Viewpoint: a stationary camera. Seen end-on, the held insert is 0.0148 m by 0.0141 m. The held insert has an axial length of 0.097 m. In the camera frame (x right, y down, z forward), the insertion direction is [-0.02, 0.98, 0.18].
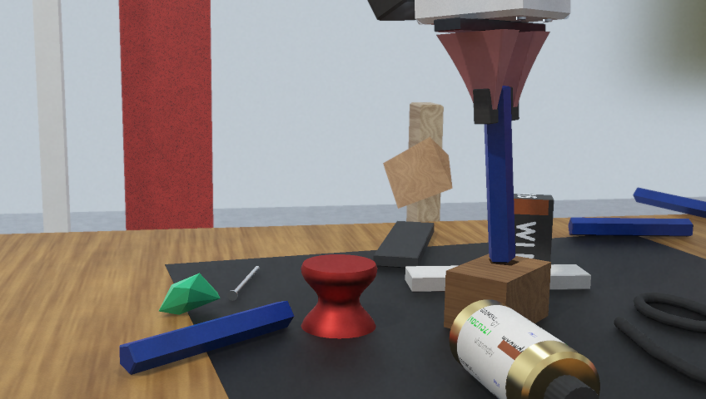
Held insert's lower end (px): (501, 259)
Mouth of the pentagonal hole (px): (503, 261)
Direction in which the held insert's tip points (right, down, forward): [0.08, 0.96, 0.26]
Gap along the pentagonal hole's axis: 1.0 mm
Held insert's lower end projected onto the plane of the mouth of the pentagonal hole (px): (501, 261)
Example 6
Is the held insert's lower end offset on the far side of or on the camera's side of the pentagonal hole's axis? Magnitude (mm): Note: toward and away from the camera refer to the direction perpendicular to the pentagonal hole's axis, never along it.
Hard to tell from this view: somewhere between 2.0 mm to the camera's side and 8.0 mm to the far side. A closer look or another angle would help.
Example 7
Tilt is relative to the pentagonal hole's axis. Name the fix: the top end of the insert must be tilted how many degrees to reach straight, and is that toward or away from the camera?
6 degrees away from the camera
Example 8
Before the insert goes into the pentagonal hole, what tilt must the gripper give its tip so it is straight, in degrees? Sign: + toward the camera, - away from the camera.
+6°
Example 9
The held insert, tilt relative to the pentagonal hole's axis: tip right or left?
Right
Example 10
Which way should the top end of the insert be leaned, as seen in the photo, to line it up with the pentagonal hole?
Right
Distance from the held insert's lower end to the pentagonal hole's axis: 1.1 mm
